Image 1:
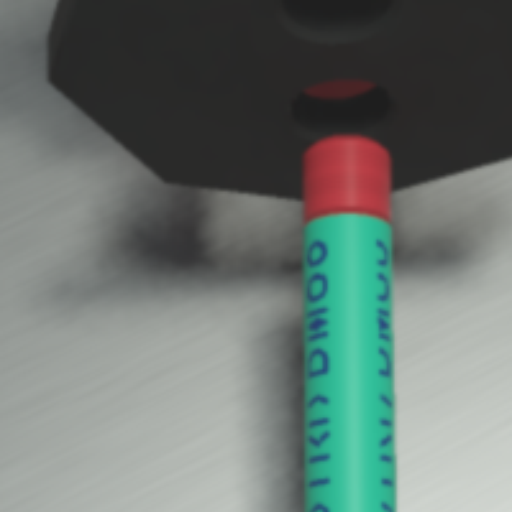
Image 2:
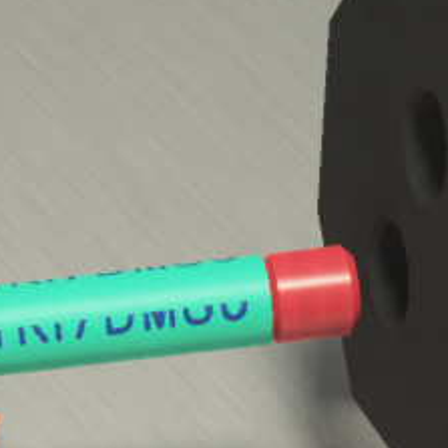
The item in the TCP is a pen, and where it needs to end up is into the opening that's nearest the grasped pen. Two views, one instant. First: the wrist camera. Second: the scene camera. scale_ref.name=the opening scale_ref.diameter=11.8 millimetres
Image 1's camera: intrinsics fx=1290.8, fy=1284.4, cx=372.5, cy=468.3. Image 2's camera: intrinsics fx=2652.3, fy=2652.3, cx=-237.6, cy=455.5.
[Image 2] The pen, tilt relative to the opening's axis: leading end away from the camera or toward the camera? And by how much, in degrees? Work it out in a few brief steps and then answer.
If it were straight, the pen would be seen about 72° from end-on
It's seen about 80° from end-on
Its back end leans 80 - 72 = 8° away from the camera, so its leading end points toward the camera
So: toward, 8 degrees

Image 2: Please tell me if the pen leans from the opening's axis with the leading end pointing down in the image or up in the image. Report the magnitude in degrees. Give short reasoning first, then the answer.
Leading end at [352, 289]
30 mm back along its center line: [91, 319]
If it were straight, that would be at [96, 312]
The difference has a component of 6.6 px down in the image
At about 8.74 px/mm, that's 6.6 / 8.74 = 0.8 mm
Its back end leans asin(0.8 / 30) = 2° that way, so its leading end points up in the image
So: up, 2 degrees

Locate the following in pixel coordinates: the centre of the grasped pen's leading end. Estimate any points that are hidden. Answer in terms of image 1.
[346, 151]

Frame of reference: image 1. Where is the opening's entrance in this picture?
[341, 113]

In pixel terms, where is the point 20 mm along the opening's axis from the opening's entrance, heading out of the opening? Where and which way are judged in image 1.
[355, 263]

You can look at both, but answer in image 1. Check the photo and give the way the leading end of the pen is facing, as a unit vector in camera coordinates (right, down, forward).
[-0.02, -0.98, 0.19]

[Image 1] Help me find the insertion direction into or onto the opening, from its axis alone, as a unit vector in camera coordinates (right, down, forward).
[-0.09, -0.95, 0.30]

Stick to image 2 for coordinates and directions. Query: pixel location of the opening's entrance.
[388, 273]

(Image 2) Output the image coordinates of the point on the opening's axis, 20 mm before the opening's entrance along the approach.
[218, 288]

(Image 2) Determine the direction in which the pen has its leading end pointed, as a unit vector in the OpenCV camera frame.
[0.99, -0.11, -0.04]

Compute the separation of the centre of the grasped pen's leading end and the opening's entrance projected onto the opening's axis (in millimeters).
3.9 mm

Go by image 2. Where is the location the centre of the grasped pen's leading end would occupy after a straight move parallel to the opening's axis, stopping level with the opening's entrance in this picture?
[385, 286]

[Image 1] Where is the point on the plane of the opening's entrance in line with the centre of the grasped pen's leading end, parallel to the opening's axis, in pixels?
[343, 123]
